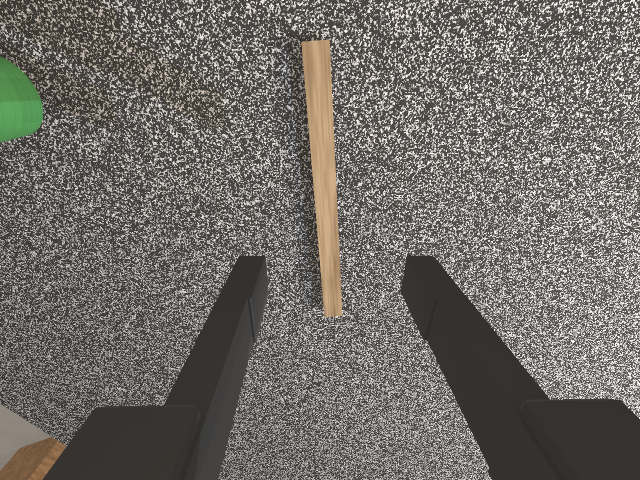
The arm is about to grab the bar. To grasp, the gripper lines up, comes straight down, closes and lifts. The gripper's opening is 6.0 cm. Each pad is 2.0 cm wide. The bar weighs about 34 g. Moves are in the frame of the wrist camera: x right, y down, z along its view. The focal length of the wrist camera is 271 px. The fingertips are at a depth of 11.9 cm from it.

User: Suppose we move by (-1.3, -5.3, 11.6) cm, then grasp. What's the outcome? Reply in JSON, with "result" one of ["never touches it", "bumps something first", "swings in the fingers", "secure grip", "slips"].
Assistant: {"result": "secure grip"}

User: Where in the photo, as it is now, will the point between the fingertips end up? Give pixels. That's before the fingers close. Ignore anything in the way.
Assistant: (313, 196)

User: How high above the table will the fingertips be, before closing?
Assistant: 0.3 cm

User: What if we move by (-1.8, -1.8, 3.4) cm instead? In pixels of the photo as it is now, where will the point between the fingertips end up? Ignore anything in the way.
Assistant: (300, 235)

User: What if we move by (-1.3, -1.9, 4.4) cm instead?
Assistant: (309, 232)

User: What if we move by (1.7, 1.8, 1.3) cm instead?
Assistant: (369, 307)

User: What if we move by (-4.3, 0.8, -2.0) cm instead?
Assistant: (221, 302)

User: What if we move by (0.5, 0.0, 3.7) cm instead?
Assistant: (340, 265)

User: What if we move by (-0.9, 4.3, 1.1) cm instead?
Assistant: (314, 359)

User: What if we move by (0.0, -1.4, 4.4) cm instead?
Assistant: (331, 241)

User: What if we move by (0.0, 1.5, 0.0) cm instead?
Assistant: (335, 308)
